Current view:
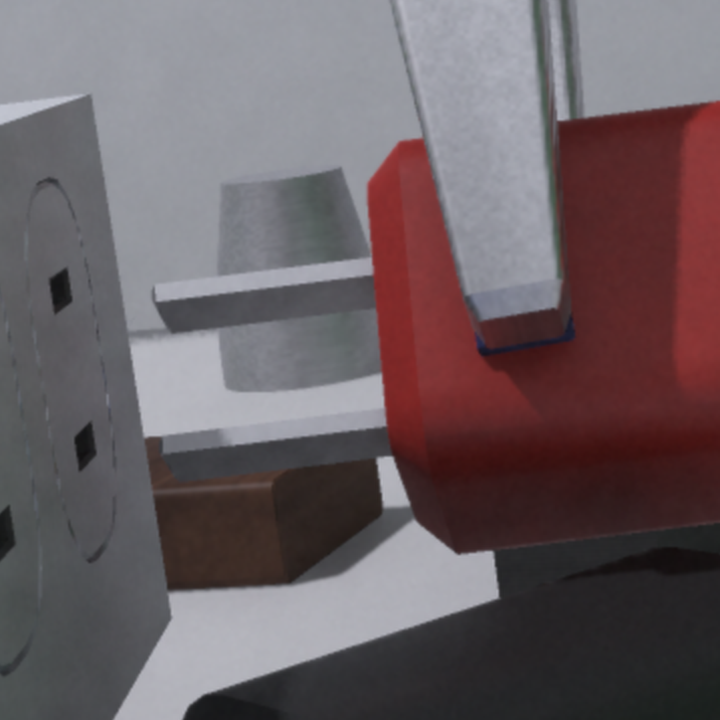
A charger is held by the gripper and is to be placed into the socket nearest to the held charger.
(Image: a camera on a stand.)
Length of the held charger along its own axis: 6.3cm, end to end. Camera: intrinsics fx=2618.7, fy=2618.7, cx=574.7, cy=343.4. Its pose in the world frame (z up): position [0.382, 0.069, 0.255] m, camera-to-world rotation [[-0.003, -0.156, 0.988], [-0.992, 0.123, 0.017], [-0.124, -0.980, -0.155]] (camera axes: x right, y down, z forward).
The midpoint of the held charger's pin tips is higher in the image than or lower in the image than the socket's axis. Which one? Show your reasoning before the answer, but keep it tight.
Leading end at (162, 384), socket at (73, 368)
Gap along the axis ≈ 7.8 mm
Pushed straight in, it lands at (63, 396)
Its miss has a component of 26.1 px toward the bottom of the picture
Scale that way ≈ 12.68 px/mm
Offset = 26.1 / 12.68 = 2.1 mm
So: Lower
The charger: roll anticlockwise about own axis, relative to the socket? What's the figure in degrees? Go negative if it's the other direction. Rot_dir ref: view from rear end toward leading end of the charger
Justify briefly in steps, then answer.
Across its leading end, its midline runs from (158, 301) to (166, 468)
Matched to the socket, that would run from (149, 294) to (176, 472)
So it's rolled about 32° clockwise
So: -32
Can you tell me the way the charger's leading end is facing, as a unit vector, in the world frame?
[0.00, 1.00, 0.00]
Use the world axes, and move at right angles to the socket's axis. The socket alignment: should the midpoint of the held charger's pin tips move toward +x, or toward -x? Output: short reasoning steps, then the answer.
Move toward the bottom of the picture ≈ -2.1 mm, along [-0.15, 0.00, -0.99]
Move away from the viewer ≈ 4.8 mm, along [0.99, 0.00, -0.15]
x: -2.1 × -0.15 + 4.8 × 0.99 = 5.1 mm
So: +x
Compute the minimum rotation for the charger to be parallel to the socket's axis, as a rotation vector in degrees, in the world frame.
[0, 0, 0]
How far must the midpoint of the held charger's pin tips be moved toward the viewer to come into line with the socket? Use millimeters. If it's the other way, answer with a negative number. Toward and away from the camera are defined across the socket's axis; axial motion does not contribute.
-4.8
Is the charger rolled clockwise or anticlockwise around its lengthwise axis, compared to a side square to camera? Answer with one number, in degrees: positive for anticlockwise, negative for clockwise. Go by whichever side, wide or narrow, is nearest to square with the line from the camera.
-23
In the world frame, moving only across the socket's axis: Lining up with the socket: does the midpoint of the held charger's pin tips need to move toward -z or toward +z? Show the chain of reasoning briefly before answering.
Move toward the bottom of the picture ≈ -2.1 mm, along [-0.15, 0.00, -0.99]
Move away from the viewer ≈ 4.8 mm, along [0.99, 0.00, -0.15]
z: -2.1 × -0.99 + 4.8 × -0.15 = 1.4 mm
So: +z
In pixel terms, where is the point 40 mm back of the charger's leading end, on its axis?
(672, 320)
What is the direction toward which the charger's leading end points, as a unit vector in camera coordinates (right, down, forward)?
[-0.99, 0.12, 0.02]
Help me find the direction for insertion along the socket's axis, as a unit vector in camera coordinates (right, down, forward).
[-0.99, 0.12, 0.02]
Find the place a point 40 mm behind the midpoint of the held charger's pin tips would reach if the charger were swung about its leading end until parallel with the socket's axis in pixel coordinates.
(672, 320)
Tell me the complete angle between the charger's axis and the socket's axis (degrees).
0°
